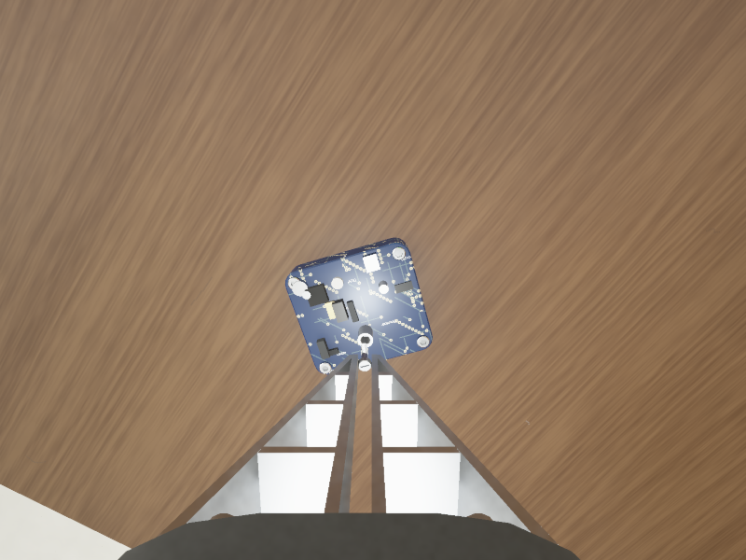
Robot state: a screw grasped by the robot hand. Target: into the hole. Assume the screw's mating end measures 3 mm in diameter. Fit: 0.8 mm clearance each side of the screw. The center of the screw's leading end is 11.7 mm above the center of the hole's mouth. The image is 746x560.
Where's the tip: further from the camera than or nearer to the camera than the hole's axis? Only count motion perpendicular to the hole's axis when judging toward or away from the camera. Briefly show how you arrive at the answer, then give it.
Tip at (364, 345), hole at (365, 340)
Gap along the axis ≈ 11.7 mm
Pushed straight in, it lands at (364, 335)
Its miss has a component of 5.1 px nearer to the camera
Scale that way ≈ 1.88 px/mm
Offset = 5.1 / 1.88 = 2.7 mm
So: nearer
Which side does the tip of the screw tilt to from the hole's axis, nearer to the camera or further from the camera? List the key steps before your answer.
If it were straight, the screw would be seen about 25° from end-on
It's seen about 32° from end-on
Its rear end leans 32 - 25 = 7° further from the camera, so its tip points nearer to the camera
So: nearer
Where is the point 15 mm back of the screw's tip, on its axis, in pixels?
(364, 364)
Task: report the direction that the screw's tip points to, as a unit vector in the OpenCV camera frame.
[-0.03, -0.41, 0.91]
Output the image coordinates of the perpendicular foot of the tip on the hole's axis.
(365, 350)
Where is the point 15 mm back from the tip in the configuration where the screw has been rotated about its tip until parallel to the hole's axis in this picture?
(363, 360)
